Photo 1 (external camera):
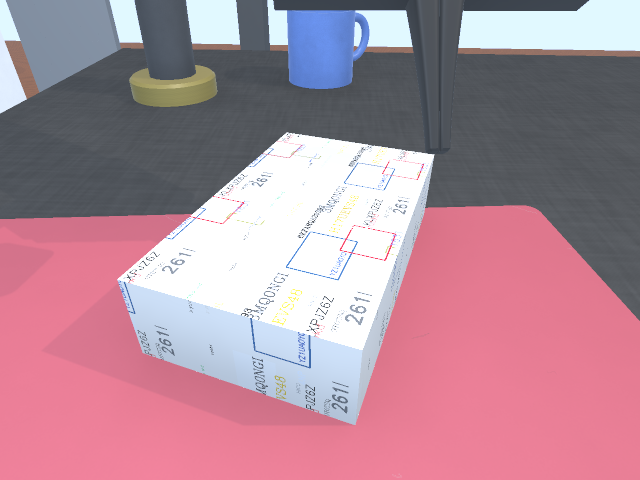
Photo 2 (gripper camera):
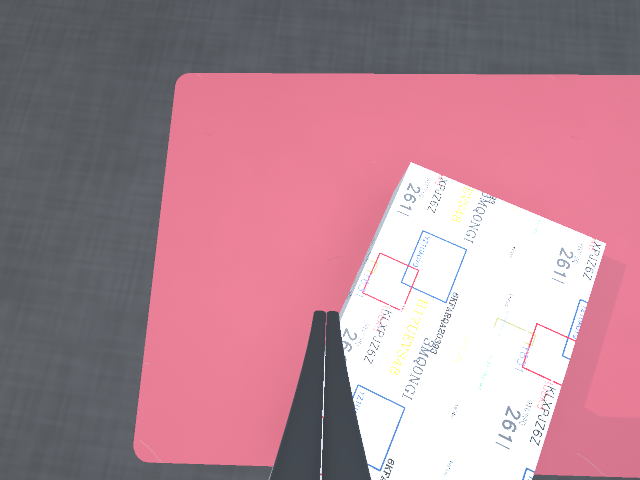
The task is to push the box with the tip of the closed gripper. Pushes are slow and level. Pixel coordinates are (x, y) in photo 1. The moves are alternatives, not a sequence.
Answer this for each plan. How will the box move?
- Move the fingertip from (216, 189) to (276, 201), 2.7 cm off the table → It slides, and turns clockwise by about 10° (seen from above).
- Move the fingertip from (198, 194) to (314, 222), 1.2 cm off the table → It slides, and turns clockwise by about 20° (seen from above).
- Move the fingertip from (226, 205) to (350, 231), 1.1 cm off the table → It slides, and turns clockwise by about 30° (seen from above).
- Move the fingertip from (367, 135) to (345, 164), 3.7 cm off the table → It slides along with almost no turn.
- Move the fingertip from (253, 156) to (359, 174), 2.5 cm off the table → It slides, and turns clockwise by about 25° (seen from above).
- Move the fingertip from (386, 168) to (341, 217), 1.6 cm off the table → It slides along with almost no turn.
